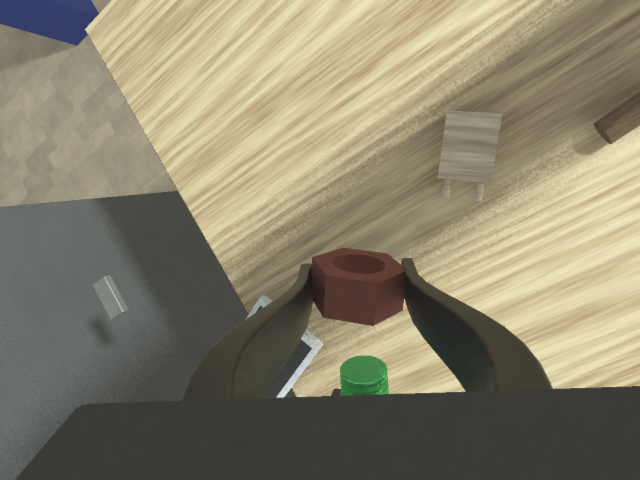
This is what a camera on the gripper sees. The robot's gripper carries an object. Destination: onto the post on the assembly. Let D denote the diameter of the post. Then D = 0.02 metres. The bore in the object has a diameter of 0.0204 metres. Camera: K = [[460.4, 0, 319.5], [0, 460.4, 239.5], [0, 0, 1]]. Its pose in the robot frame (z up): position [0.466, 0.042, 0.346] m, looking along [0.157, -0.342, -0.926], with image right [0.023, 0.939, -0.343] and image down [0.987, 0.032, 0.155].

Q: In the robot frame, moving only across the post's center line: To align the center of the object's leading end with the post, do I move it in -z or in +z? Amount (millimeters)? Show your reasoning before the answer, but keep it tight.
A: Move right ≈ 1.6 mm, along [-0.05, 0.96, -0.28]
Move away from the camera ≈ -2.8 mm, along [-0.15, -0.29, -0.95]
z: 1.6 × -0.28 + -2.8 × -0.95 = 2.2 mm
Answer: 2.2 mm +z

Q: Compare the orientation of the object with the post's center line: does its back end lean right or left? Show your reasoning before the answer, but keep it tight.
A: Leading end at (355, 303)
10 mm back along its center line: (357, 280)
If it were straight, that would be at (353, 280)
The difference has a component of 3.6 px right
At about 2.59 px/mm, that's 3.6 / 2.59 = 1.4 mm
Its back end leans asin(1.4 / 10) = 8° that way, so its leading end points left
Answer: Right

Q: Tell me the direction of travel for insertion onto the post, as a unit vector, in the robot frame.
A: [0.99, 0.00, -0.16]

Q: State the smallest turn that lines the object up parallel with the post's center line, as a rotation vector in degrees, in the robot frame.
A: [1, 2, 8]

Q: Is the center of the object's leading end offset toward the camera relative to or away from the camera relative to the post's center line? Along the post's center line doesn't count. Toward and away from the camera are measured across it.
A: Away

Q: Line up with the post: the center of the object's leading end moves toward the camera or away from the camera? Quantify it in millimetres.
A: 2.8 mm toward

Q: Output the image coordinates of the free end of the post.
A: (363, 367)

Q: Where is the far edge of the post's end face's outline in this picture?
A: (362, 355)

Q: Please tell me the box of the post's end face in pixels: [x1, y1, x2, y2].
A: [341, 355, 385, 380]

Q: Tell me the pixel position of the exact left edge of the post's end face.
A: (341, 368)

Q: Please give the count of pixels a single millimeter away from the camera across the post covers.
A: 1.4

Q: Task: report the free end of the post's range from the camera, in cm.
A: 19.4 cm

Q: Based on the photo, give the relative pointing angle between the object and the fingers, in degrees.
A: 90

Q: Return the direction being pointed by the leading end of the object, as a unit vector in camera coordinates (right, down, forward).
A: [-0.06, 0.95, 0.31]

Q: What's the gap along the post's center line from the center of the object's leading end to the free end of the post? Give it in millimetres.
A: 27.2 mm

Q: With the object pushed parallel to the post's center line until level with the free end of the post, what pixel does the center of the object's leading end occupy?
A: (359, 363)

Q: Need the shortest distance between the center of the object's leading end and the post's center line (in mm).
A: 3.2
